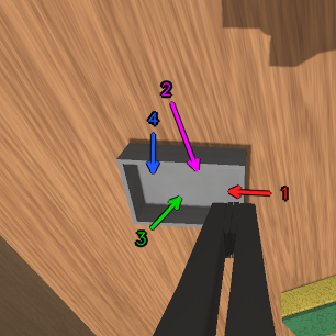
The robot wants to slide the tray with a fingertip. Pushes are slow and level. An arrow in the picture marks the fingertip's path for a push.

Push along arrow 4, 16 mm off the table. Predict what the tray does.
It slides, and turns counterclockwise by about 20° (seen from above).
